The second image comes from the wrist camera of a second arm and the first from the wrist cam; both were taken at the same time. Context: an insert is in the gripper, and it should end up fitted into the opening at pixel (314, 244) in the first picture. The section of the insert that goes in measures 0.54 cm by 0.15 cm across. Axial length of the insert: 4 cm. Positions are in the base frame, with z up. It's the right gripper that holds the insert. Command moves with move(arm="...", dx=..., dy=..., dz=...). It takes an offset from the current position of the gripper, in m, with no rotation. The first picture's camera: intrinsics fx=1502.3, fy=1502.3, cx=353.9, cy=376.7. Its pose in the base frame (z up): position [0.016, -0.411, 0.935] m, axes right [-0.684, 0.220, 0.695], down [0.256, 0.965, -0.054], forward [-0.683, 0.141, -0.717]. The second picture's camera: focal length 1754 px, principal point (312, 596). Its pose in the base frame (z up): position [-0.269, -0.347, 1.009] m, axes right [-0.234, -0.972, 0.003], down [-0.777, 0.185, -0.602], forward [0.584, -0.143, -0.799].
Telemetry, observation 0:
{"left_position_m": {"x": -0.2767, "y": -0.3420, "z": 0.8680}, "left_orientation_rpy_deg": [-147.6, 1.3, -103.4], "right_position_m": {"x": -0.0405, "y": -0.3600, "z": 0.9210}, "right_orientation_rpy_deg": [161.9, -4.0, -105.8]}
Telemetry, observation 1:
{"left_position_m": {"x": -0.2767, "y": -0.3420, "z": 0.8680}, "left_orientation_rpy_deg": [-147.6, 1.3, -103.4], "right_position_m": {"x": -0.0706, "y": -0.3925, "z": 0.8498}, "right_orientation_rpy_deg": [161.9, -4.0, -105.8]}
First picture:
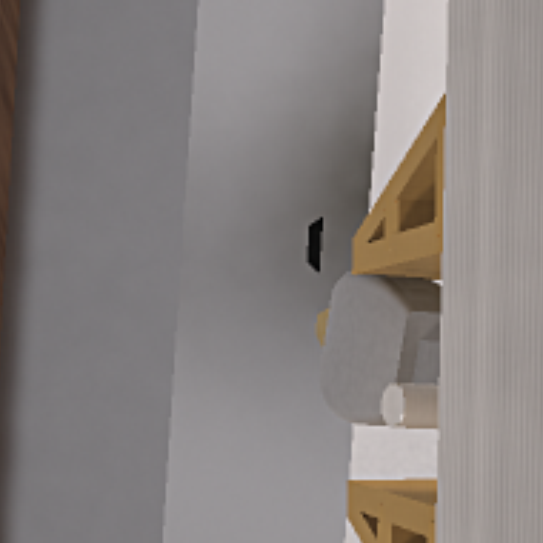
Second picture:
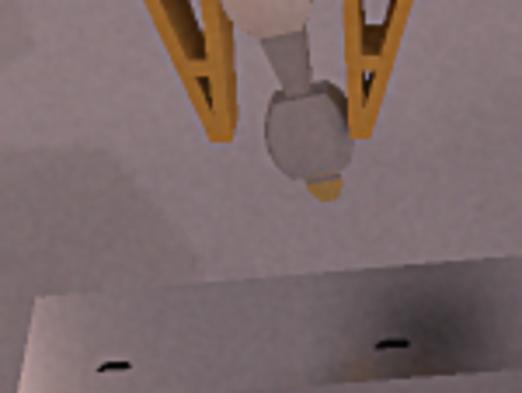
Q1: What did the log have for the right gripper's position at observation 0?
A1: {"x": -0.0405, "y": -0.3600, "z": 0.9210}
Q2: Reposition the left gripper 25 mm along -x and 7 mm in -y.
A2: move(arm="left", dx=-0.0250, dy=-0.0070, dz=0.0000)
